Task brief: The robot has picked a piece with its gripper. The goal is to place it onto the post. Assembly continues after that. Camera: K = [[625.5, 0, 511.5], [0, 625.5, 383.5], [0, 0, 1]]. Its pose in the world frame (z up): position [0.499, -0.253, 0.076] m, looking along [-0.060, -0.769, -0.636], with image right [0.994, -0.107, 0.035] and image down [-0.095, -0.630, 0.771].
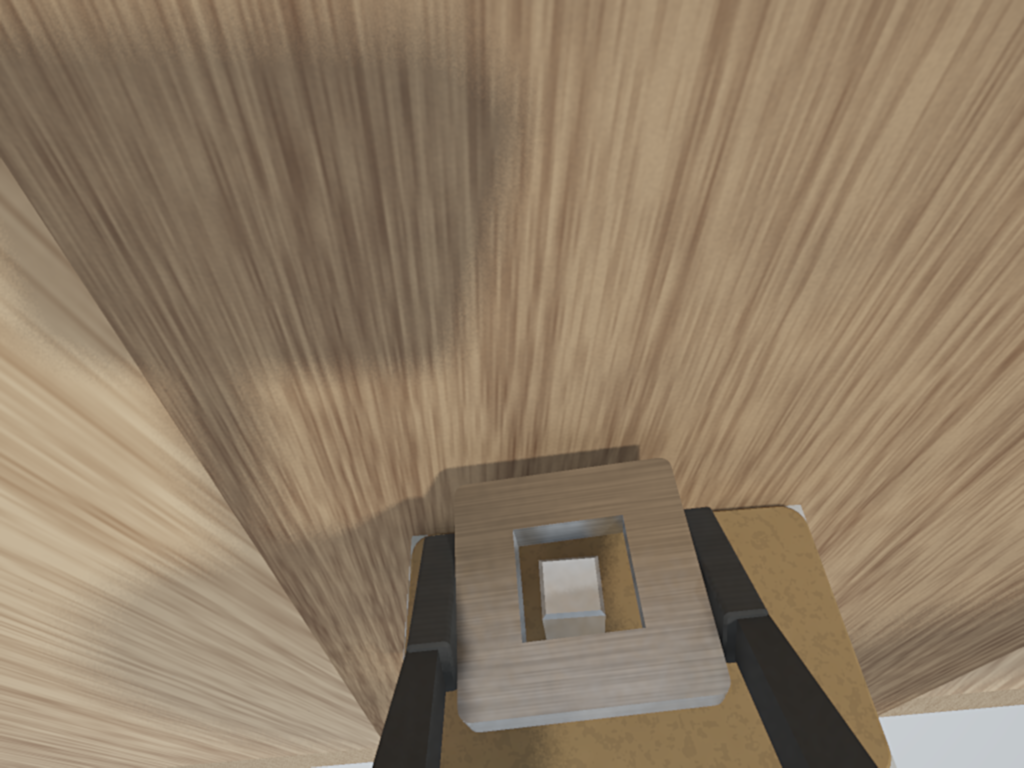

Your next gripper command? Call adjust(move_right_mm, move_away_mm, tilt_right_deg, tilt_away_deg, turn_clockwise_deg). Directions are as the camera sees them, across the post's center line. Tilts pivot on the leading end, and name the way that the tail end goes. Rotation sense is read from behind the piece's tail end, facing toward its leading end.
adjust(-1.3, 2.0, 2, 0, 2)
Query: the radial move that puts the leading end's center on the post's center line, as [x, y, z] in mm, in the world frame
[-1.2, 0.0, -2.0]
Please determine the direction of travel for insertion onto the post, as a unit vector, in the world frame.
[0.00, -1.00, 0.00]
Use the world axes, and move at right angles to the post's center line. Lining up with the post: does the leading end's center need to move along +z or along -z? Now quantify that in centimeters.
-z, 0.2 cm
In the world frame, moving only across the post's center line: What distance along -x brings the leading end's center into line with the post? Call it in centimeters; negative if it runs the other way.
+0.1
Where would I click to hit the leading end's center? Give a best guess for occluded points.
[577, 591]
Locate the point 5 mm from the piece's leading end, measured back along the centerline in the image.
[576, 581]
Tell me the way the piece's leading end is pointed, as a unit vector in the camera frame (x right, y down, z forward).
[0.14, 0.62, 0.77]
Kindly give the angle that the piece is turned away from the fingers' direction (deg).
63°
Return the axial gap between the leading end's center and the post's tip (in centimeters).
0.2 cm
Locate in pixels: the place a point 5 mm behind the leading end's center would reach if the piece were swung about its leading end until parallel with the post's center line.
[577, 581]
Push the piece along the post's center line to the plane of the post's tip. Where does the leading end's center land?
[578, 594]
